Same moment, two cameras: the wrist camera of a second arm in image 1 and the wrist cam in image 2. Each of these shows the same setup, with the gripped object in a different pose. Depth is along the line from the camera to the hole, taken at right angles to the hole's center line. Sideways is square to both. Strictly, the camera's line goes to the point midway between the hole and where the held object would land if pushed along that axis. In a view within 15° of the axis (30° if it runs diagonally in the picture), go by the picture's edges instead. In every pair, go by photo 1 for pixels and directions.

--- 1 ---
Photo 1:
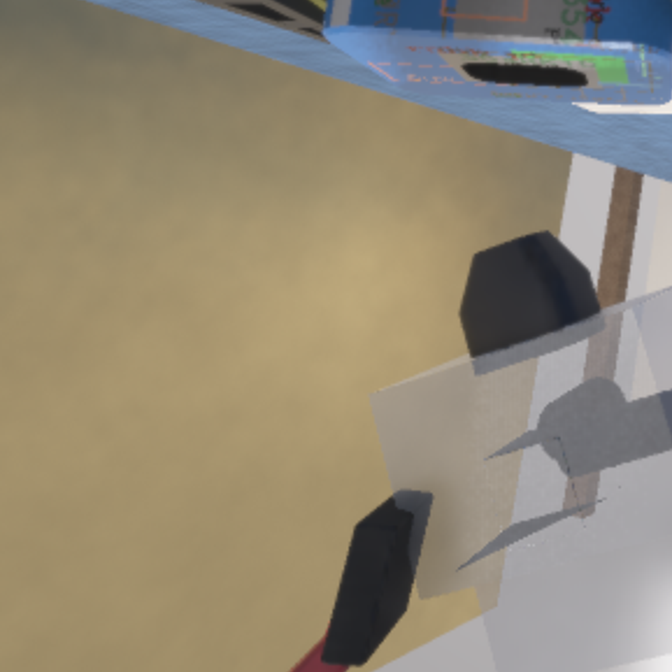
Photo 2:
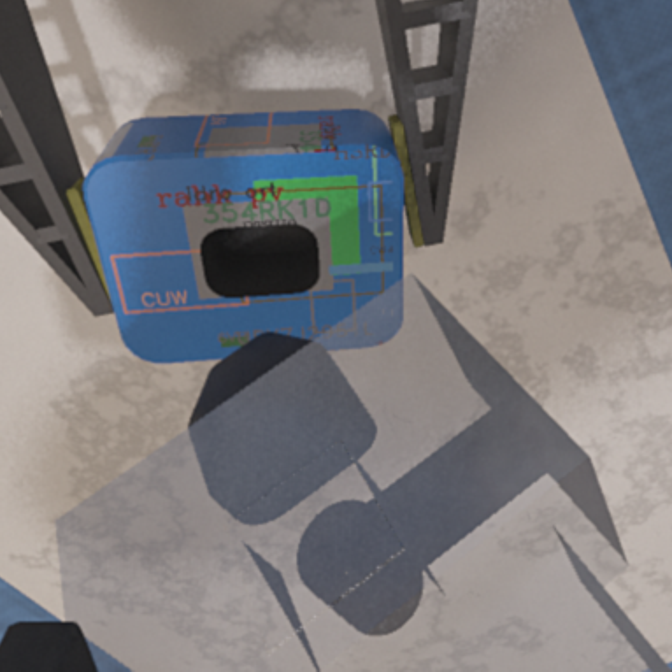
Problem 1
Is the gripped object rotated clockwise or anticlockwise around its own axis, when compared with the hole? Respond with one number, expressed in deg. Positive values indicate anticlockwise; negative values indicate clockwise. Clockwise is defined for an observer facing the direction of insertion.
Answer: 24

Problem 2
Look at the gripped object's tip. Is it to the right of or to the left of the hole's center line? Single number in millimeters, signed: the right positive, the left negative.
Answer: 0.1

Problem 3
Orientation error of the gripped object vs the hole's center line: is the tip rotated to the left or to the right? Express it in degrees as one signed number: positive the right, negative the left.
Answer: -20

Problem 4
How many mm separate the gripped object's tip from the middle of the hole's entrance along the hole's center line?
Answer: 30.5 mm

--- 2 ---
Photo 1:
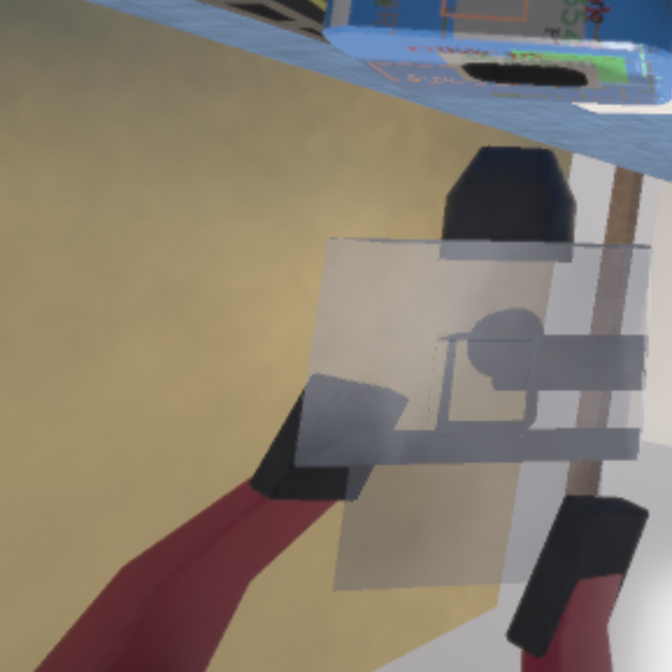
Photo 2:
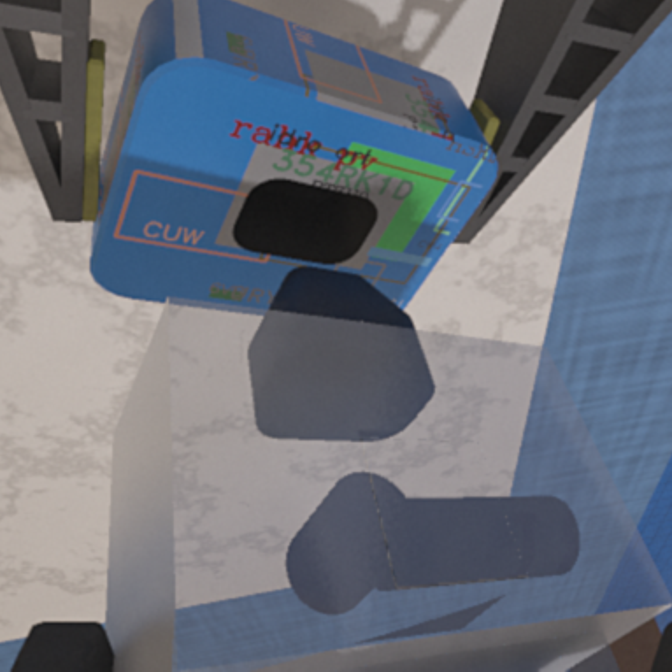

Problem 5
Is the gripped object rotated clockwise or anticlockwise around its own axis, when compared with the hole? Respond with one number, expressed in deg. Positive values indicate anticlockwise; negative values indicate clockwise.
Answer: 0

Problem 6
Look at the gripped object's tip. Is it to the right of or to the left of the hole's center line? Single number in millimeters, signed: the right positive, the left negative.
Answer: -0.2

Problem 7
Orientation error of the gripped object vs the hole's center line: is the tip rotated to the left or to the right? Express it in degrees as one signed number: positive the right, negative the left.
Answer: 0

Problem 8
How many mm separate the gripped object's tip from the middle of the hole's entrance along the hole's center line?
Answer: 14.1 mm
